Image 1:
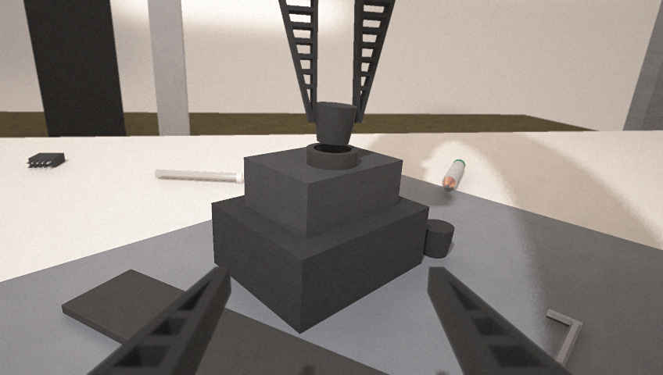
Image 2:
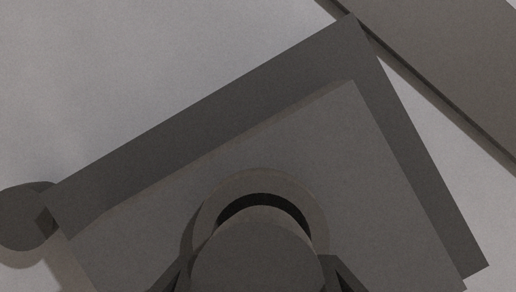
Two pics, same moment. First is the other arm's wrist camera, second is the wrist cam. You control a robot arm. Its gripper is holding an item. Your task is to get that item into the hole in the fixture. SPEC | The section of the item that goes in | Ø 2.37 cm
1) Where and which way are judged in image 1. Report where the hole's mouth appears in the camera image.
[332, 148]

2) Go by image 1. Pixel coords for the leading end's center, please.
[332, 141]

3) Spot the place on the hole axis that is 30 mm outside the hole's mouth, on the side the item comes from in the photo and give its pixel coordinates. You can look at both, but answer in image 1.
[335, 100]

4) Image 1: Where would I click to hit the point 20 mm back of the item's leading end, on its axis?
[336, 109]

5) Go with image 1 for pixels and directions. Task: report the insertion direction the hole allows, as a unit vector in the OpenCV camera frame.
[-0.05, 0.95, 0.32]

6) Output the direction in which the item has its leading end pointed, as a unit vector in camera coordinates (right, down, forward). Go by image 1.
[-0.10, 0.95, 0.31]

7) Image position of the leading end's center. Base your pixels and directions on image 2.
[262, 247]

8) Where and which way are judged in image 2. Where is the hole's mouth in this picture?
[261, 242]

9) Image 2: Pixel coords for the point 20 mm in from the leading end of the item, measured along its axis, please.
[257, 281]

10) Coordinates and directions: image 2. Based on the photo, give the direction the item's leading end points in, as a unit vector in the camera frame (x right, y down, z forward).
[0.05, -0.12, 0.99]

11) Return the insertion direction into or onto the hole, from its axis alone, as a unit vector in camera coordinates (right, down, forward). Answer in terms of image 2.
[0.00, -0.12, 0.99]

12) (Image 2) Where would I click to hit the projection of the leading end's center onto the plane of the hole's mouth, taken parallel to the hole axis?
[262, 242]

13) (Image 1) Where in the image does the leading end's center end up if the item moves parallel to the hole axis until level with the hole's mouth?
[332, 148]

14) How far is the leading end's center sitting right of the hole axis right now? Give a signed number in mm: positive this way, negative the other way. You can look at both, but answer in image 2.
0.2

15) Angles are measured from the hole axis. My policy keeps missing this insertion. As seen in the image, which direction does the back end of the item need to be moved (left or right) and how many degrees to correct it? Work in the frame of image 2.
Right, 3 degrees

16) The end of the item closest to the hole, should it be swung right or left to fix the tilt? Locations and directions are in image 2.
It should be swung left.
